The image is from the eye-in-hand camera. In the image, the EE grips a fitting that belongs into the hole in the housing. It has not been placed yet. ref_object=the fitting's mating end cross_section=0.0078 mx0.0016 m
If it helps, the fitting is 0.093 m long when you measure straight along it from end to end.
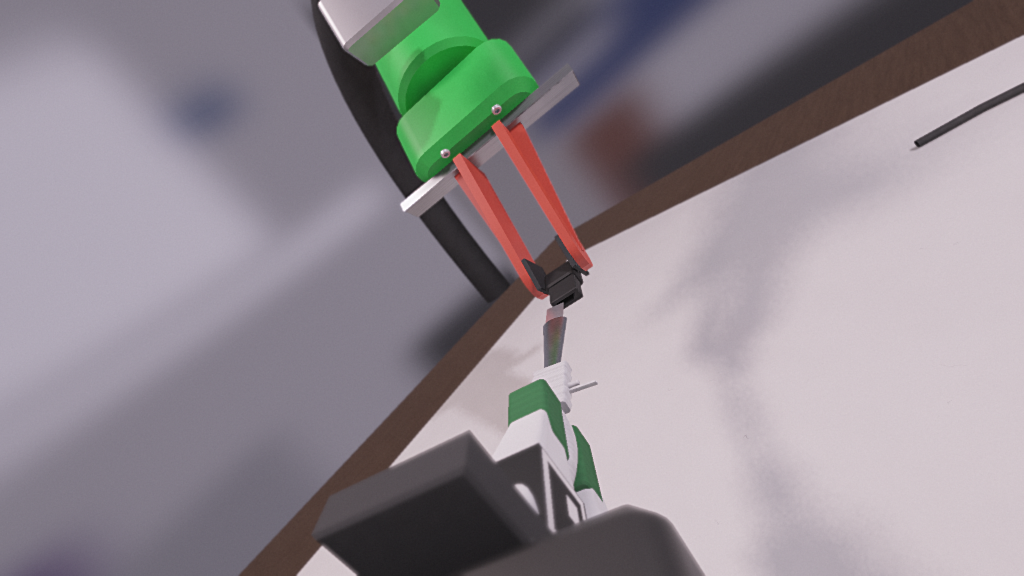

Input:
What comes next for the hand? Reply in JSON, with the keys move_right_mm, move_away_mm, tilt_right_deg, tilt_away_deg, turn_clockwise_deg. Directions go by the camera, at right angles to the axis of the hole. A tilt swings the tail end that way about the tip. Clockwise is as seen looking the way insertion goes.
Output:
{"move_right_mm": 4.8, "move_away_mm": -2.3, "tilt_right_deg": 5, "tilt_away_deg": 0, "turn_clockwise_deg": -8}
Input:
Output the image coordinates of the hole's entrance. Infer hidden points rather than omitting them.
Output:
(566, 300)
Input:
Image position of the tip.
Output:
(556, 307)
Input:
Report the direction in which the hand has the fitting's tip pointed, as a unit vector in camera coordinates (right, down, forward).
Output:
[0.12, -0.44, 0.89]
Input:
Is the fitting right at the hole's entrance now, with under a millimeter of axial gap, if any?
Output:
Yes
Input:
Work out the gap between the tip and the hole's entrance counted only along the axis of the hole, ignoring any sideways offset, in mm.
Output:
0.5 mm
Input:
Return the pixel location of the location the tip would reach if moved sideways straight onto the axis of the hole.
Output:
(566, 301)
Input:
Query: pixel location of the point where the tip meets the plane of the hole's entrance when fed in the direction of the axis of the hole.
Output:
(555, 306)
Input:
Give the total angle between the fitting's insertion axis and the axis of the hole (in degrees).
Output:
5 degrees
